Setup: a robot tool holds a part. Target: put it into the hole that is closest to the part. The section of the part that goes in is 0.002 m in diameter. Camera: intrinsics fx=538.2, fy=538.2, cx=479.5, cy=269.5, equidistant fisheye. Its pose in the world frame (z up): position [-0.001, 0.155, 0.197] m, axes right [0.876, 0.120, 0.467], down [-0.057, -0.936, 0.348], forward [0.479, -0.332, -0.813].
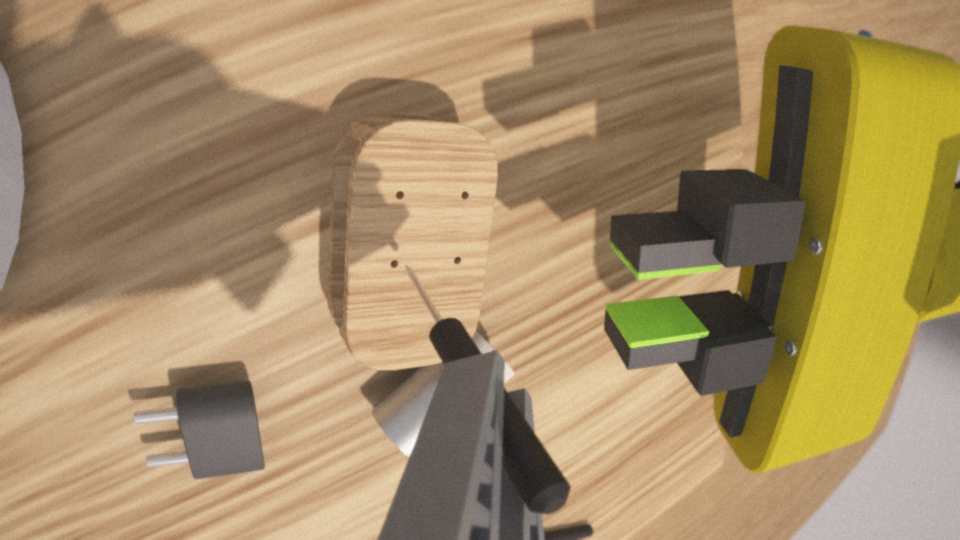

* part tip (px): (406, 265)
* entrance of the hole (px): (394, 264)
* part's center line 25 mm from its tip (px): (436, 316)
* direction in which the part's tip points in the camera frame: [-0.41, -0.52, 0.75]
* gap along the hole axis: 6.0 mm
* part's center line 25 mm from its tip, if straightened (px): (441, 299)
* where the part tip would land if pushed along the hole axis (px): (398, 258)

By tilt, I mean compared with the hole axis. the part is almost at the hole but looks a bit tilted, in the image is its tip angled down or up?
its tip is angled up.

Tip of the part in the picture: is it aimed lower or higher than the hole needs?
higher

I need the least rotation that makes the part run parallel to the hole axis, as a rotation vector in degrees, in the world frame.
[-11, 2, 0]

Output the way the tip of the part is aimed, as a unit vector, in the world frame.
[0.03, 0.18, -0.98]

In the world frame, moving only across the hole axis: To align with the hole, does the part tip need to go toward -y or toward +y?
-y

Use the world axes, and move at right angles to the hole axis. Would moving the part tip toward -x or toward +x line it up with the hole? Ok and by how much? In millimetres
-x, 1.2 mm

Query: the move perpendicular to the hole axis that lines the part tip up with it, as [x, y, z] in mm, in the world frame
[-1.2, -1.8, 0.0]

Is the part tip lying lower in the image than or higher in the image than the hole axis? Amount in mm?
higher, 1.6 mm

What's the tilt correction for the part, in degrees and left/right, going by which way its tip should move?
3° left

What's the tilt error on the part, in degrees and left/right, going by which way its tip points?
3° right
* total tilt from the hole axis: 11°
